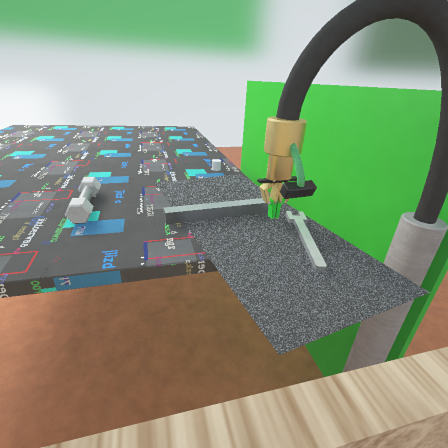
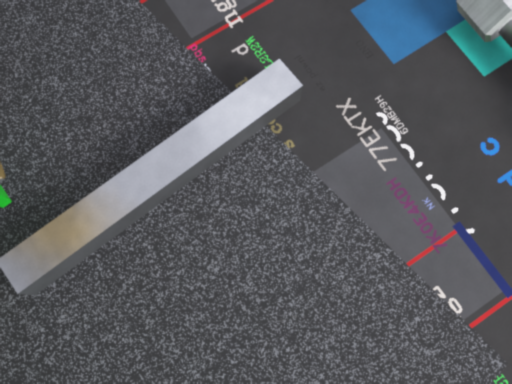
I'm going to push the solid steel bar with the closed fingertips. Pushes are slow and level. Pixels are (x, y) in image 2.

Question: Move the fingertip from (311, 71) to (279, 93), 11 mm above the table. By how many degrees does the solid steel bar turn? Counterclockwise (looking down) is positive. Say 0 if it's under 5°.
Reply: 0
